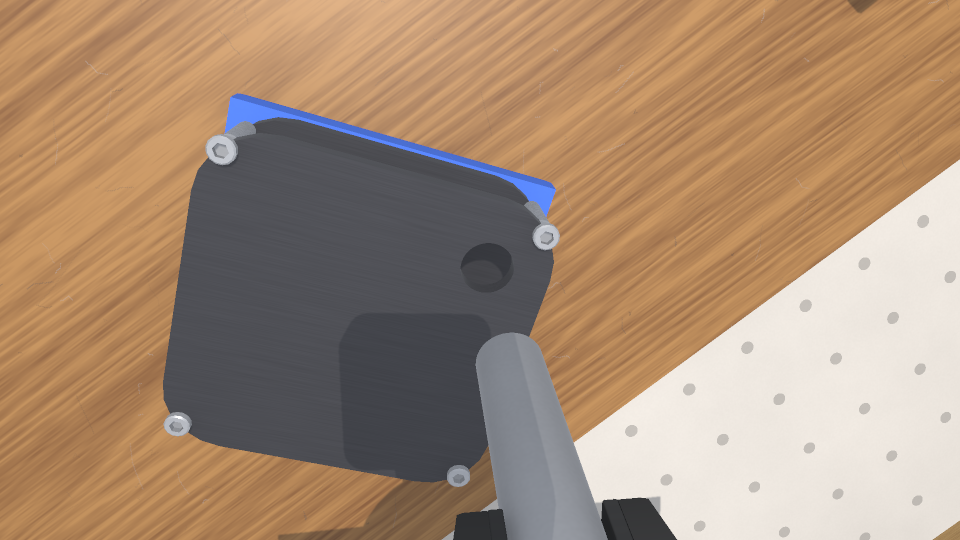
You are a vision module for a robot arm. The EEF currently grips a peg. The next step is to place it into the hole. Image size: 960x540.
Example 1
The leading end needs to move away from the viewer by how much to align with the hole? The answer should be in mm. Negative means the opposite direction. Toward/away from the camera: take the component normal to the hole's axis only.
-3.3
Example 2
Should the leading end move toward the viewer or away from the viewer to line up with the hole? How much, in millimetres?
Toward, 3.3 mm
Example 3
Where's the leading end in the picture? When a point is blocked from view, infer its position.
(508, 359)
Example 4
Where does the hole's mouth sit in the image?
(487, 268)
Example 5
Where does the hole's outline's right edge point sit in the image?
(513, 261)
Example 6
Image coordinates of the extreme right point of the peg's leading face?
(536, 352)
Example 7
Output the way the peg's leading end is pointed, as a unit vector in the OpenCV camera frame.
[-0.09, -0.39, 0.92]
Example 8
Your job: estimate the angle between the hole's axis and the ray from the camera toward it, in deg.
24°
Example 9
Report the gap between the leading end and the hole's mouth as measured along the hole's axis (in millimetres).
39.8 mm
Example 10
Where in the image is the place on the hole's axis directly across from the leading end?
(507, 345)
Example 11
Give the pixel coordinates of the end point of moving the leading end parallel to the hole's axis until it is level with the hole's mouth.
(488, 280)
